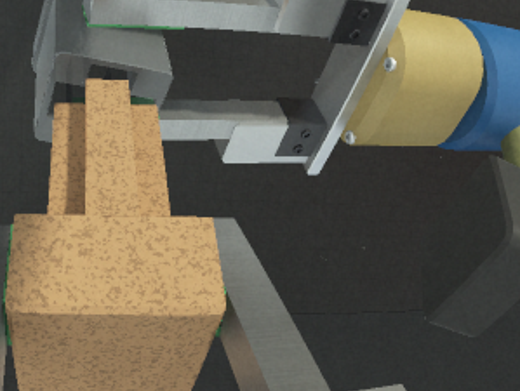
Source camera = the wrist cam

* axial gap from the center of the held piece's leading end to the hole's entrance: 10.8 mm

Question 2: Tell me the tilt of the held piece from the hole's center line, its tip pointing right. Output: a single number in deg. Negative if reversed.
2

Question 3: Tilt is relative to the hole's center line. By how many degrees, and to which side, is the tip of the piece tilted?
2° to the right
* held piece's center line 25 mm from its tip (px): (107, 189)
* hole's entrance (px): (101, 108)

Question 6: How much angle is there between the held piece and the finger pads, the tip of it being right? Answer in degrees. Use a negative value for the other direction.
3

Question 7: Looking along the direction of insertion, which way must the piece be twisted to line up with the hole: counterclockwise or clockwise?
clockwise

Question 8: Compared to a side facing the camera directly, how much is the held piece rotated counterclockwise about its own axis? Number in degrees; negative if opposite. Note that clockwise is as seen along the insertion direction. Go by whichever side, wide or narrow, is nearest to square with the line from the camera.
-4
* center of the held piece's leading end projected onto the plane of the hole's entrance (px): (102, 93)
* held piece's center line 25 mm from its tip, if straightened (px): (110, 191)

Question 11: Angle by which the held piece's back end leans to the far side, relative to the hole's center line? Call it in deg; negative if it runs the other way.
-2

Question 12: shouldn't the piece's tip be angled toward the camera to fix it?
yes

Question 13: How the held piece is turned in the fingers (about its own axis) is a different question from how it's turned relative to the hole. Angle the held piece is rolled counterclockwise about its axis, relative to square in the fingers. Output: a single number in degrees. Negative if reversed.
0

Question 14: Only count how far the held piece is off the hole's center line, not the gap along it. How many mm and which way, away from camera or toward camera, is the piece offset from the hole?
5.2 mm toward the camera.

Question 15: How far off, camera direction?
5.2 mm too close to the camera.
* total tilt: 2°
